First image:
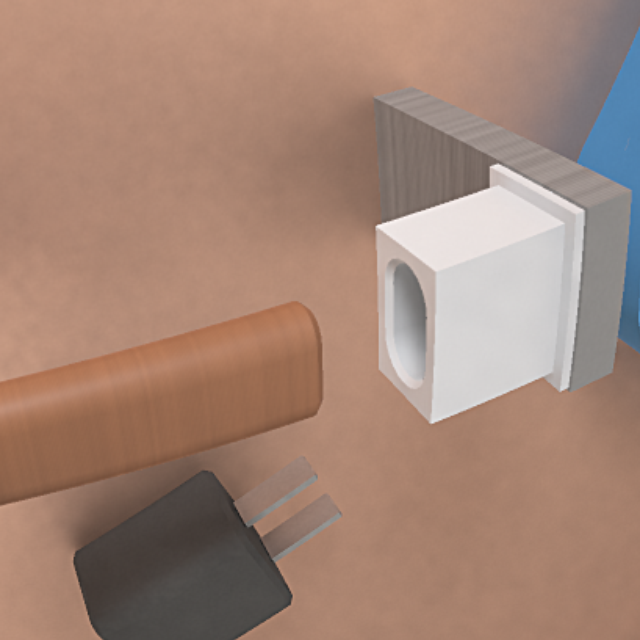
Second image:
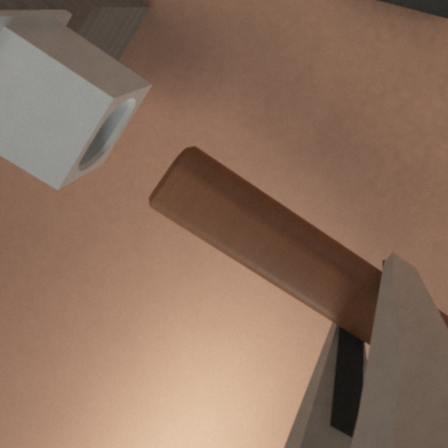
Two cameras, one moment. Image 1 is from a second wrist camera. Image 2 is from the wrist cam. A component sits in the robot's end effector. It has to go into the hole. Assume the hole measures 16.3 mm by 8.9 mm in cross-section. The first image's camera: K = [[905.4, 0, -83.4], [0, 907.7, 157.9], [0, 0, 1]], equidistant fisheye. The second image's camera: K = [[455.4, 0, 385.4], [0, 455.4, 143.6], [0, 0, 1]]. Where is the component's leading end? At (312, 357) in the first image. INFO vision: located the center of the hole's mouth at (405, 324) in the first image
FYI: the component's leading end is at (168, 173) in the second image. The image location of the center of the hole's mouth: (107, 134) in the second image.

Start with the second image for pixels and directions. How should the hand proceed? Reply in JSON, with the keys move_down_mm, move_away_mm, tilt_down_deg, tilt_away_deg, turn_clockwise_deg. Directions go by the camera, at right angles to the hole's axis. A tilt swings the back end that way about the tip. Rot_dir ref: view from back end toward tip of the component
{"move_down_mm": 0.1, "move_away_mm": 0.0, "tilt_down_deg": 0, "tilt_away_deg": 0, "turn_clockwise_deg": 0}
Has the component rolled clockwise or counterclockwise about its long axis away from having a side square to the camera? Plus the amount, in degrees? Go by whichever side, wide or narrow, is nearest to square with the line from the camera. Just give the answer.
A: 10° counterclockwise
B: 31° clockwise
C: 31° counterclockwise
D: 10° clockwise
C
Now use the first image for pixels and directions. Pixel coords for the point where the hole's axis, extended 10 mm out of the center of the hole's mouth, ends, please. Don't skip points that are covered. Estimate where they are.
(336, 348)
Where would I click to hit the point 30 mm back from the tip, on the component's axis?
(77, 425)
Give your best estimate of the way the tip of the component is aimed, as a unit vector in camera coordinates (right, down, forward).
[0.97, -0.24, -0.02]
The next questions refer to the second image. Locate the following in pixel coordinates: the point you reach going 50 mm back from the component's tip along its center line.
(365, 301)
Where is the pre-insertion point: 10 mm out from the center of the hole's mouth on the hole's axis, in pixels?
(152, 163)
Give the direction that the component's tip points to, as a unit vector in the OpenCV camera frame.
[-0.79, -0.58, -0.19]
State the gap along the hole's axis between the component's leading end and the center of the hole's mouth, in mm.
13.4 mm
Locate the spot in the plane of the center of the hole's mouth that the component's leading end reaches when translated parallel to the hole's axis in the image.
(107, 134)
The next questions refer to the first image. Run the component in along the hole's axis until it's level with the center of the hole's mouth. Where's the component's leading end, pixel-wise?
(404, 325)
